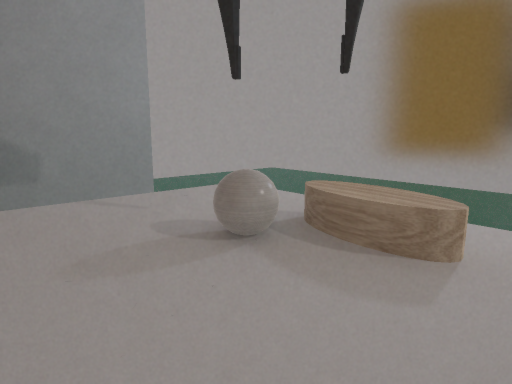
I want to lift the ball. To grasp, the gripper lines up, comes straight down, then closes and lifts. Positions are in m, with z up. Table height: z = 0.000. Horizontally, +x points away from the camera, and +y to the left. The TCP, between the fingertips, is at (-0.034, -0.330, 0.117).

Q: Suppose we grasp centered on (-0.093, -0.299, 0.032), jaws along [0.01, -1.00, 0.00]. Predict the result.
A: The fingers miss it, and close on air.
